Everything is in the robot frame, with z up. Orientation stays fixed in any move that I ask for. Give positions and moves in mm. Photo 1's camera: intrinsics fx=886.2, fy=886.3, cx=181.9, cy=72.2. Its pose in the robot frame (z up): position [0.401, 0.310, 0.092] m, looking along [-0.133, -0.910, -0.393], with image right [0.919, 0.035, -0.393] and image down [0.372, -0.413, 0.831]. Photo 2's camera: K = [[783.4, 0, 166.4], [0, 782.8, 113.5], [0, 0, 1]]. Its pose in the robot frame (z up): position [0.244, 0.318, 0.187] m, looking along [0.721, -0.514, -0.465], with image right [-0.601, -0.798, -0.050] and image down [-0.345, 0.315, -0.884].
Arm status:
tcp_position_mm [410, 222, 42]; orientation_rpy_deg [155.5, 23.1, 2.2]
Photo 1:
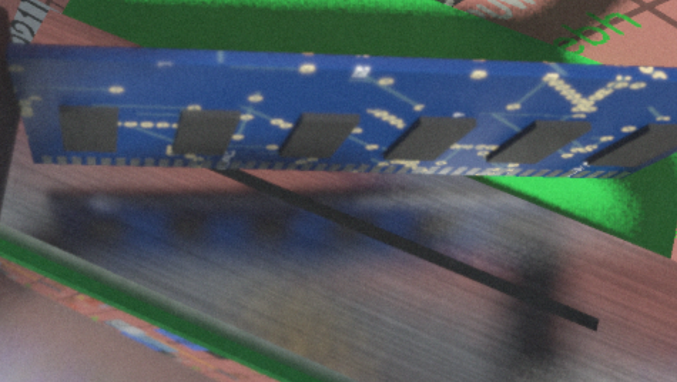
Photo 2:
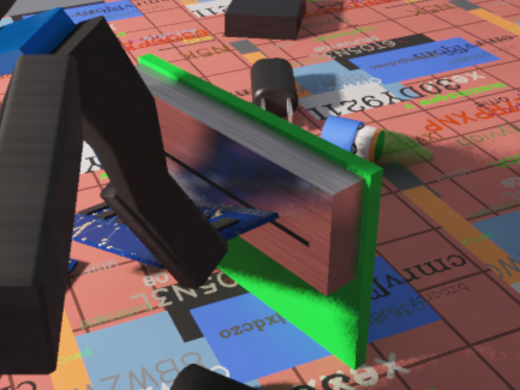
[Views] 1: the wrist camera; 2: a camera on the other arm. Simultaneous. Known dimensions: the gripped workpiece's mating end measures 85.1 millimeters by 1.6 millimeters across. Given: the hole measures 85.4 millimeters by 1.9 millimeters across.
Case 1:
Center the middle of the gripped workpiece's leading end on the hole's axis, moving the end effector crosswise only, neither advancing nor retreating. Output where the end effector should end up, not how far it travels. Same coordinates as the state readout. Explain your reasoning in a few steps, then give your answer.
Now at [410, 222, 42]
Move by [0, 0, 5]
x: 410 + 0 = 410
y: 222 + 0 = 222
z: 42 + 5 = 47
Answer: [410, 222, 47]

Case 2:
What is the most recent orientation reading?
[155.5, 23.1, 2.2]

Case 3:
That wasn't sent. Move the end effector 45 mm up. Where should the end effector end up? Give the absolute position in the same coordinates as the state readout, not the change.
[410, 222, 87]
